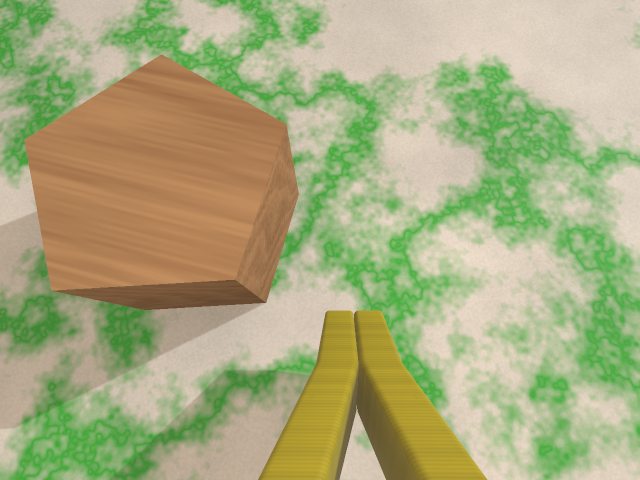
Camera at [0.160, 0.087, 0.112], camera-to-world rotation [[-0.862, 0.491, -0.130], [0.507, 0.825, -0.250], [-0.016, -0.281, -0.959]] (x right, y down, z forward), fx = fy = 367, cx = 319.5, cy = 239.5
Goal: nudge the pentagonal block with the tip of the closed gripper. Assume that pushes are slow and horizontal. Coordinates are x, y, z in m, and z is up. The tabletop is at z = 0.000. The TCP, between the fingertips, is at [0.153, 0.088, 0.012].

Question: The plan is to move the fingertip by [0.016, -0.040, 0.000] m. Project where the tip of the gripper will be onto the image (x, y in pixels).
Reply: [229, 239]

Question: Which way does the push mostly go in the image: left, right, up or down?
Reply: left

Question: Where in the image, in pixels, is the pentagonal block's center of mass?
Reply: [185, 204]

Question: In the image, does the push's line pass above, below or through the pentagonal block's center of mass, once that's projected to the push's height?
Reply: Through it

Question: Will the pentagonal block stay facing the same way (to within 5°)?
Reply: Yes.
